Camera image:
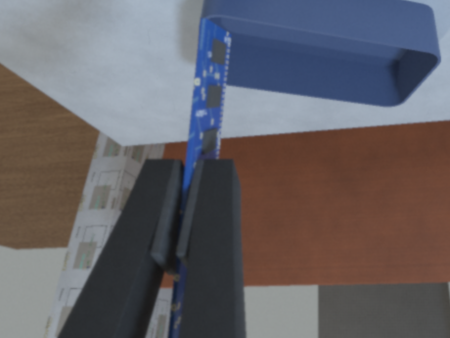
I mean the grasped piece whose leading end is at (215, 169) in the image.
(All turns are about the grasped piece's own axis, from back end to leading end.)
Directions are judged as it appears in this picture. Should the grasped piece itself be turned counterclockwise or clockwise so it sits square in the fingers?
Counterclockwise
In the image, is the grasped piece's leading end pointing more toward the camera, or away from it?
Away
